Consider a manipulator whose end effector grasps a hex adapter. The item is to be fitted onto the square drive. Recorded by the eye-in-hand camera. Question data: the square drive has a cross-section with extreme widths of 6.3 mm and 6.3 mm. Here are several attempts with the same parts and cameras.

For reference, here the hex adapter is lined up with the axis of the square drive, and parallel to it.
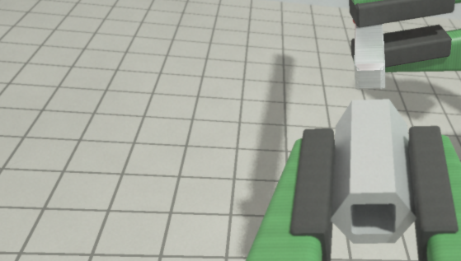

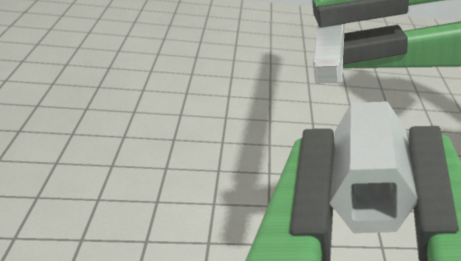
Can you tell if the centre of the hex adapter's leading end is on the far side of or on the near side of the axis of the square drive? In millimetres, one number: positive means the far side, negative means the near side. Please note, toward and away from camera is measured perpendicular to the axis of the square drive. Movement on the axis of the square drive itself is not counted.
-4.7
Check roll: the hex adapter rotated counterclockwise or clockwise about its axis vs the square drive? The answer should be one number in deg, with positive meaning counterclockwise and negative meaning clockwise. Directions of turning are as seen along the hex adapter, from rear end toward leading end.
0
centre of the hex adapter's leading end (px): [369, 129]
